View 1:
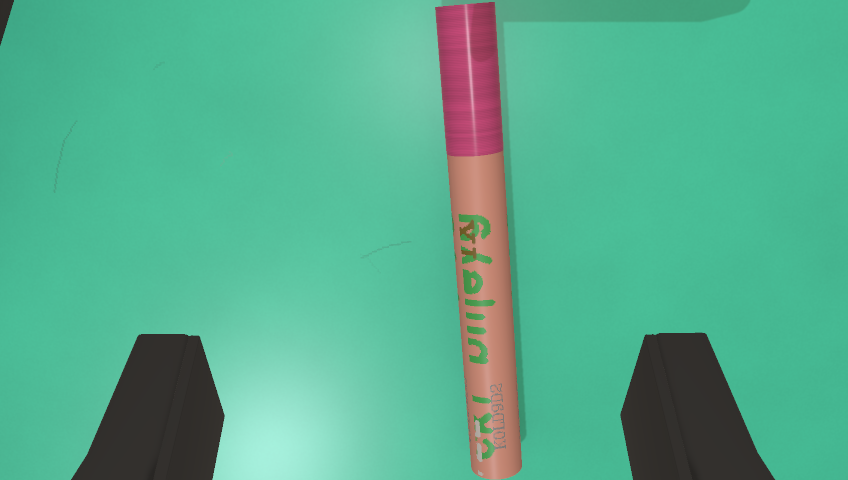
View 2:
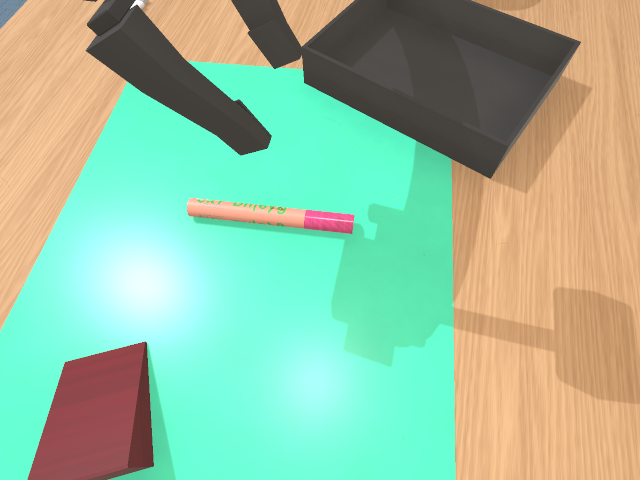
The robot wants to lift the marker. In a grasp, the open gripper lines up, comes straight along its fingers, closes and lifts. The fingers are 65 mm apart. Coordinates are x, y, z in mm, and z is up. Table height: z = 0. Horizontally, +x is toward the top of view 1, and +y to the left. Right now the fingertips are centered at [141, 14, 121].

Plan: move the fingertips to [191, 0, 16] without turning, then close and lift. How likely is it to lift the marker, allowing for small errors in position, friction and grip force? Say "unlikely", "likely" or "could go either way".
could go either way

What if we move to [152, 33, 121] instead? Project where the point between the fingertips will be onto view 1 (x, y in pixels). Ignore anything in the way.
[294, 308]

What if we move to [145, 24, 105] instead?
[361, 314]

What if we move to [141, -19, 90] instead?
[592, 308]

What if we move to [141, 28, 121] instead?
[328, 376]

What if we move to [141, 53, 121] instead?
[168, 376]

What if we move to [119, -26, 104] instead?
[641, 447]

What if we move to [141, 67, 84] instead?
[155, 297]
